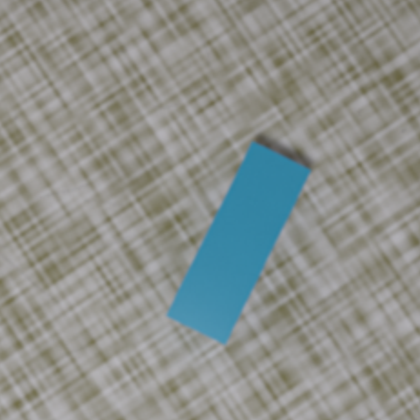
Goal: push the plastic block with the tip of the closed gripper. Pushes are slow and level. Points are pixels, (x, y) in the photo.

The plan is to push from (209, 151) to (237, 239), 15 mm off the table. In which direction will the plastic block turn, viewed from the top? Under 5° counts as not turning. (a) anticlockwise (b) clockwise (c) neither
b
